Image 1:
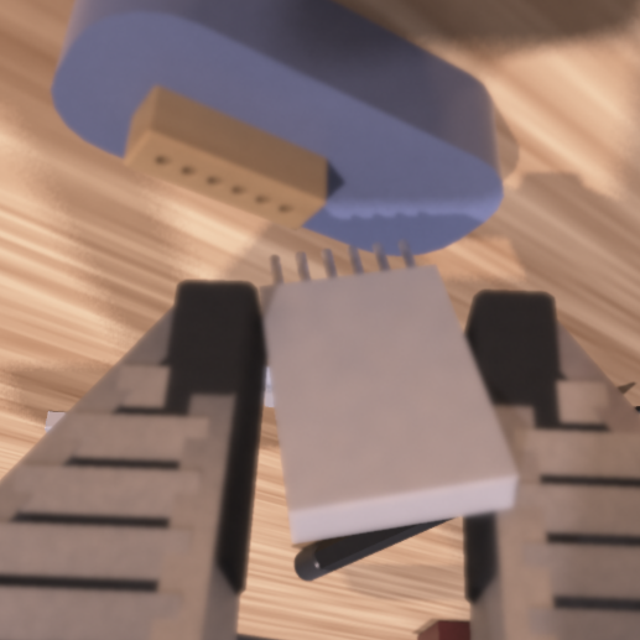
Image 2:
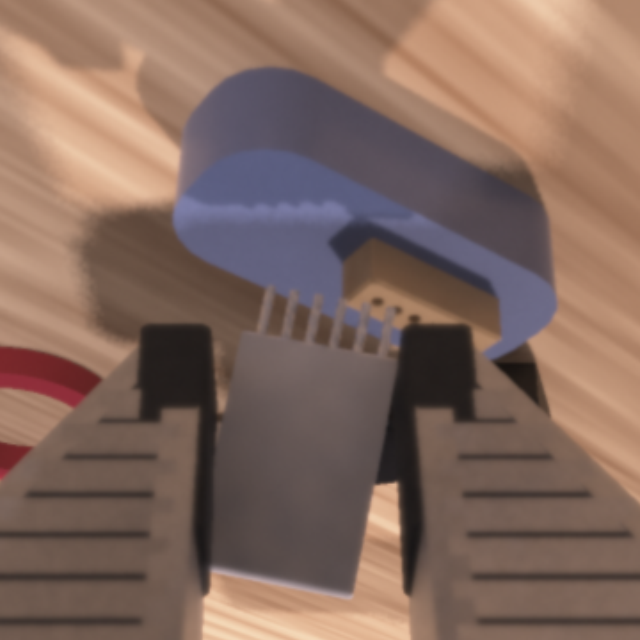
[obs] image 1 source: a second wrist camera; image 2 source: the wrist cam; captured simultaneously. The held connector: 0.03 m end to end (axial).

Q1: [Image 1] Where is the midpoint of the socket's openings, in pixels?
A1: (227, 187)

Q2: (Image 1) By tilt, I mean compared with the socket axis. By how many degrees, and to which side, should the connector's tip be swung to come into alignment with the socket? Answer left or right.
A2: 8 degrees, right

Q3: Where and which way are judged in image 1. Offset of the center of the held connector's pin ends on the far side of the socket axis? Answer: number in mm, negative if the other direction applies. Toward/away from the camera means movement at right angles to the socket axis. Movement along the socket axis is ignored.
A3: 6.2

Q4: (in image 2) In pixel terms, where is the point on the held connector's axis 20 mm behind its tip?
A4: (292, 483)

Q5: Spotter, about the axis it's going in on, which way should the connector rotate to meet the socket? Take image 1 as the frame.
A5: Clockwise

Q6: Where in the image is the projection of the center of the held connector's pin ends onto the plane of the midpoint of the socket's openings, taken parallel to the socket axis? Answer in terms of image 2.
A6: (331, 280)

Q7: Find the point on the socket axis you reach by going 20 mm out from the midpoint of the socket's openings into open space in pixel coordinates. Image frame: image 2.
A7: (426, 482)

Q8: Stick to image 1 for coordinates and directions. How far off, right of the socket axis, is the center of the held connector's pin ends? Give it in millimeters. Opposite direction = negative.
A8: 10.9

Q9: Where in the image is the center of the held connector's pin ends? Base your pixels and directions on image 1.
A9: (339, 251)

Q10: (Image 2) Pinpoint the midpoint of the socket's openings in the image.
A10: (423, 323)

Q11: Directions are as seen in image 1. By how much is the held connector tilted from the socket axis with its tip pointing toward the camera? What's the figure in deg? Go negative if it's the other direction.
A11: -20

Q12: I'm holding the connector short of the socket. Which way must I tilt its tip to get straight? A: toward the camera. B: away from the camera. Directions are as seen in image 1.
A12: A

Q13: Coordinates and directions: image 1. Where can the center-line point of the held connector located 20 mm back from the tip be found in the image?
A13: (378, 403)

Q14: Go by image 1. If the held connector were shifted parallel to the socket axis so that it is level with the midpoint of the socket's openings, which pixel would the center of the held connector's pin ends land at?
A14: (339, 231)

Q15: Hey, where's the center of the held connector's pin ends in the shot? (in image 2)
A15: (331, 297)

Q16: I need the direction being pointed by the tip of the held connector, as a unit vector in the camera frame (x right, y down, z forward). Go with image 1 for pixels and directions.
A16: [-0.17, -0.59, 0.79]

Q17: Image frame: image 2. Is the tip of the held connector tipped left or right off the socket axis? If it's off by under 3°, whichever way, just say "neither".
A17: right

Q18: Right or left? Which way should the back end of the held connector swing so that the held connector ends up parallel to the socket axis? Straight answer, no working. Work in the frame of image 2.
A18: right

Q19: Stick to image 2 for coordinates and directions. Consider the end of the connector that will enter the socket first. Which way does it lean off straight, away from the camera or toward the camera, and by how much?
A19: Toward the camera, 18°

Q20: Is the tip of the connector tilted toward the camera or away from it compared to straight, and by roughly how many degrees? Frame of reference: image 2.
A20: Toward the camera, 18°

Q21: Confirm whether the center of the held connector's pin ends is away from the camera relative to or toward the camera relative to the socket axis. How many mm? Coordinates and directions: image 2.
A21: toward, 7.7 mm

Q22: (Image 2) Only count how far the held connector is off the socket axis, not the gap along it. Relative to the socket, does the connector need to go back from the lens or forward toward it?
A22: Back from the lens, 7.7 mm.
